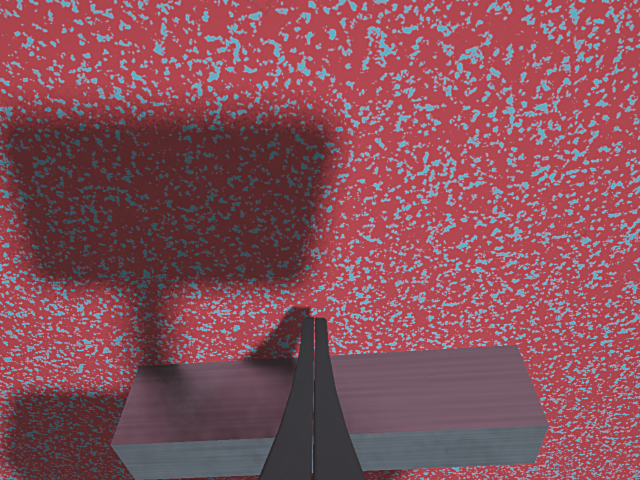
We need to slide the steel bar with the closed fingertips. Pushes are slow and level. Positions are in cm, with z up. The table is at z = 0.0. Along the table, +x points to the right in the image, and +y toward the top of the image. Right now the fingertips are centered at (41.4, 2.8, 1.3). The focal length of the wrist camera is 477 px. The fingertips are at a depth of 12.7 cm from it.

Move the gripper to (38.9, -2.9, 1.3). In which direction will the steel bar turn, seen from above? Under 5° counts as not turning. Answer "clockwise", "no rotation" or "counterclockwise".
counterclockwise

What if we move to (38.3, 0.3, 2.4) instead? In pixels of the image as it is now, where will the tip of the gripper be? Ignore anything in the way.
(203, 414)

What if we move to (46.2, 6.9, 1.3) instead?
(539, 194)
